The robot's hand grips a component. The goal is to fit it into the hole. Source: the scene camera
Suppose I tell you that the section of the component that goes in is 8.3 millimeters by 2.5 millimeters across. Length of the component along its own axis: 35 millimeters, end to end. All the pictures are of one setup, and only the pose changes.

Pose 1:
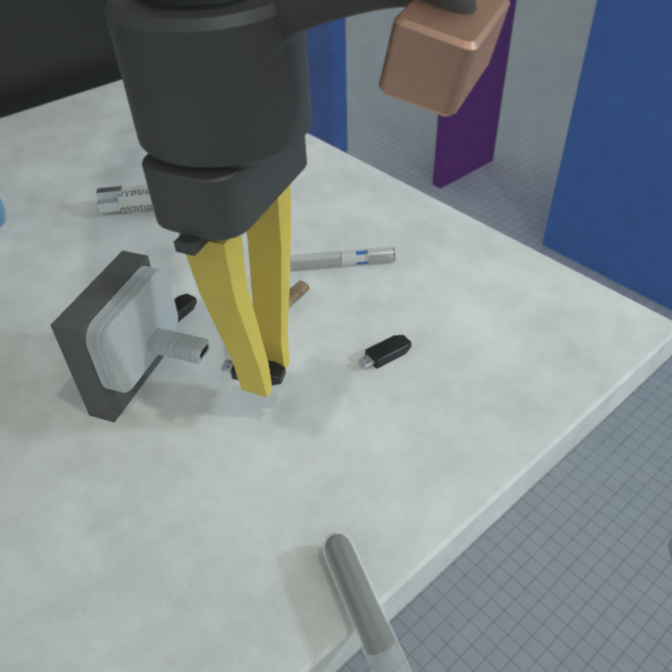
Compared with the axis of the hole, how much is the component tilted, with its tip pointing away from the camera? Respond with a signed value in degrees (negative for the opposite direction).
-4
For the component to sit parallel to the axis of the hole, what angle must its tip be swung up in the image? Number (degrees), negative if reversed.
3

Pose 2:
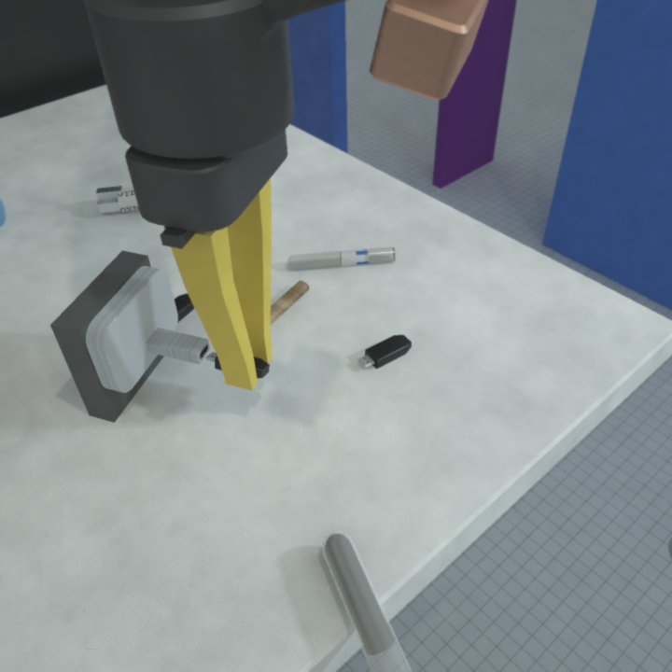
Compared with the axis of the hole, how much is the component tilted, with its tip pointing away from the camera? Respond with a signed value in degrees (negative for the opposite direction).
1
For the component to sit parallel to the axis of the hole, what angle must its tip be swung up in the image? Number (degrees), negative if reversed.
-2

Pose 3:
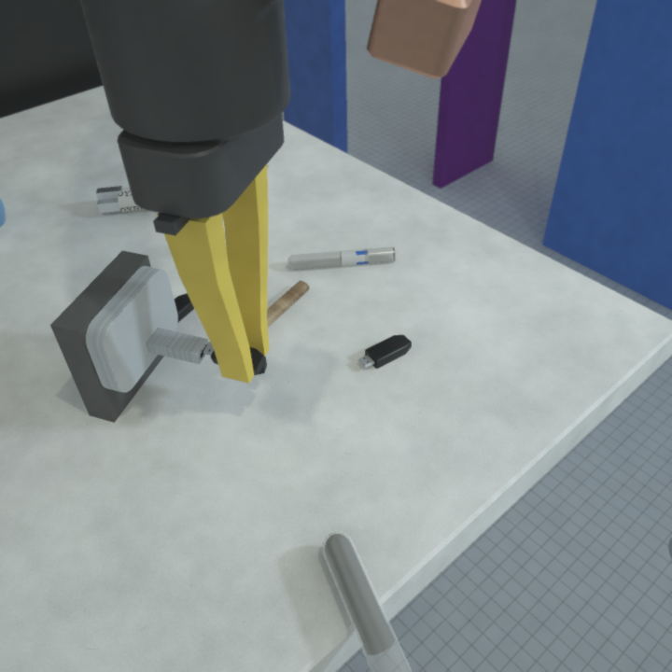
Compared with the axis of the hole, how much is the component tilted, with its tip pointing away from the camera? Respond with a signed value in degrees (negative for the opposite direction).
5
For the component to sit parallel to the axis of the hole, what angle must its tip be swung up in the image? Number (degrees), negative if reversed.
-4

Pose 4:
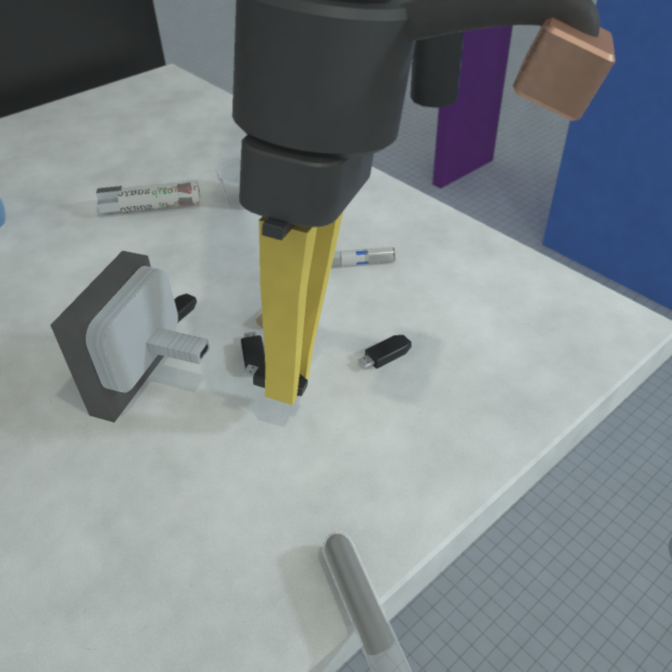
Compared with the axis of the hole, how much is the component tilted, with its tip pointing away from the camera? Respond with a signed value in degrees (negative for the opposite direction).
-5
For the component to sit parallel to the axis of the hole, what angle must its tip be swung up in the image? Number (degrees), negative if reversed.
-4

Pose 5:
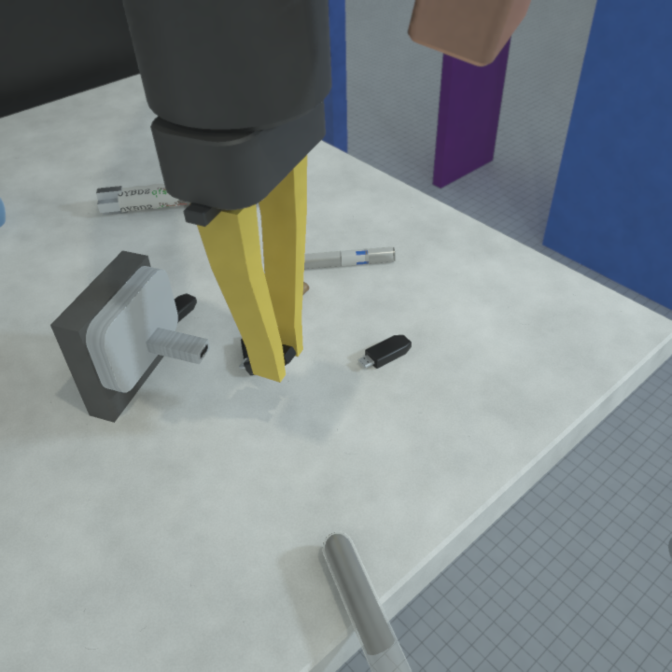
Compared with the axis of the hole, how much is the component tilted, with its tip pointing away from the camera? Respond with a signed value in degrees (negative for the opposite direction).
25
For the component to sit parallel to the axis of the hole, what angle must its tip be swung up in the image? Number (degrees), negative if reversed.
17

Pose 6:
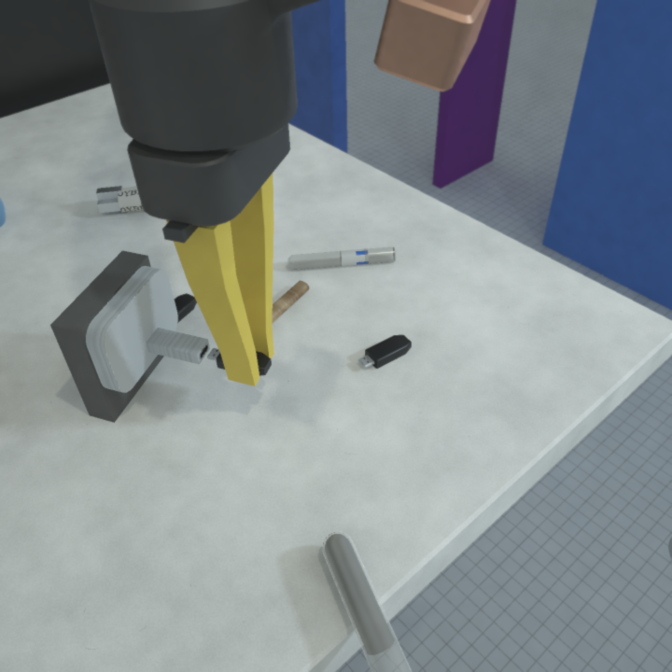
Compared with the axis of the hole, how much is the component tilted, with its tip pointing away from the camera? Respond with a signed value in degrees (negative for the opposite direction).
0
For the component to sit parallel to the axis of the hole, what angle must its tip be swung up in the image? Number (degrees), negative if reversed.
0

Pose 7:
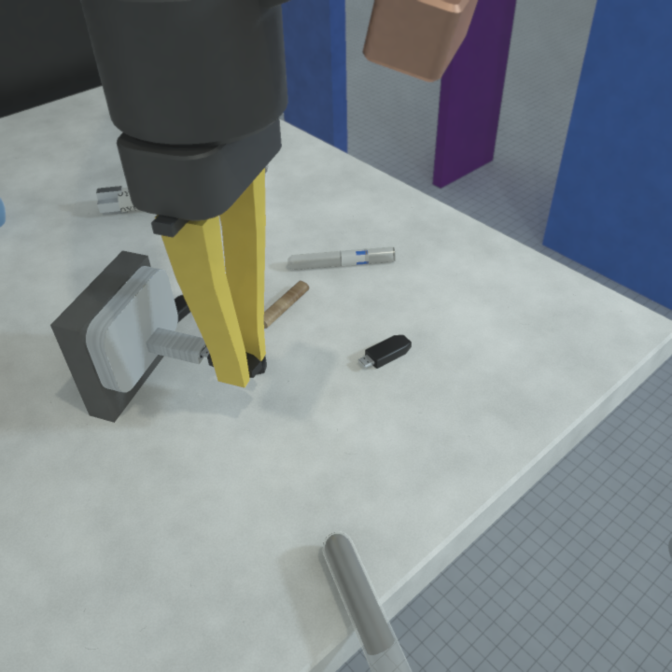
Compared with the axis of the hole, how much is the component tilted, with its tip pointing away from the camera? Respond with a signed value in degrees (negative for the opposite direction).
6
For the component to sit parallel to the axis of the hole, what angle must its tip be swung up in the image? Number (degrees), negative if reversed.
-6

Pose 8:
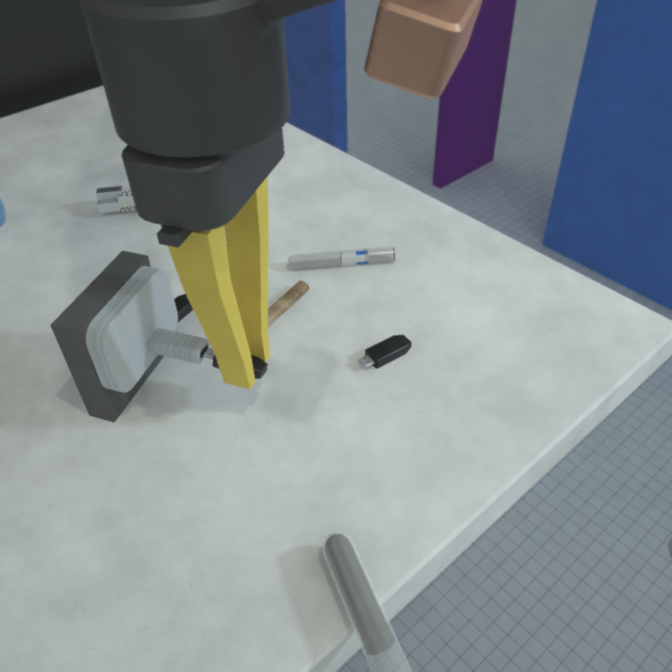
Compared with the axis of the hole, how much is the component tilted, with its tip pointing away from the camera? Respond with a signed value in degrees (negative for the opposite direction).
-4
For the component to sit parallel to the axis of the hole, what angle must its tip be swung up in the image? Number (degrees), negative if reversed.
-5
